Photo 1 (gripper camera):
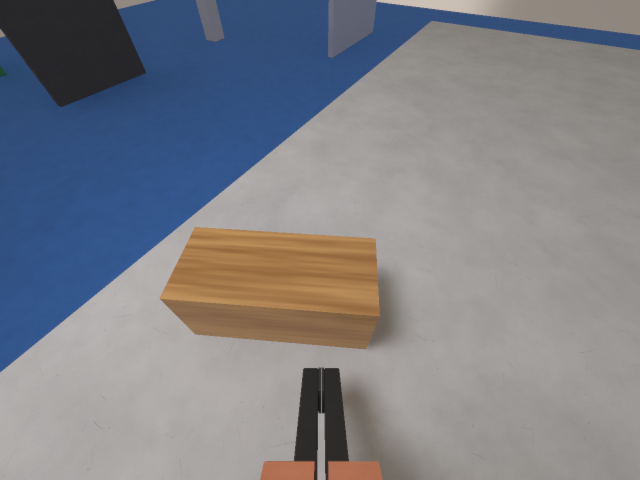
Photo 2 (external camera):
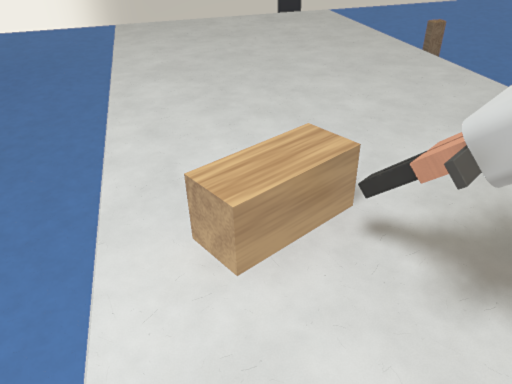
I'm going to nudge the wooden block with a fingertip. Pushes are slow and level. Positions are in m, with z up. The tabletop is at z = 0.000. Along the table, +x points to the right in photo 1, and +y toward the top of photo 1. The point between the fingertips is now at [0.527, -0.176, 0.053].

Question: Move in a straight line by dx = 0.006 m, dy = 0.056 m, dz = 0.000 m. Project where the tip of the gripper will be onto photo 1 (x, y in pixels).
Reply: [329, 292]

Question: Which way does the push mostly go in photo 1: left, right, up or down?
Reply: up

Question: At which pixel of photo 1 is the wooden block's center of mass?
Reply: [281, 288]

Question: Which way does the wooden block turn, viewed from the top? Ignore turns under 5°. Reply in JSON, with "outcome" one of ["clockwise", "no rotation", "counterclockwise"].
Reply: {"outcome": "counterclockwise"}

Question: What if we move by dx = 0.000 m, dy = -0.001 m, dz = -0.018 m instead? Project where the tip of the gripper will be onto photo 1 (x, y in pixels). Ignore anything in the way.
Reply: [321, 386]

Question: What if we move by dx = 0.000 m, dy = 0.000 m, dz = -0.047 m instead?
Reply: [321, 392]
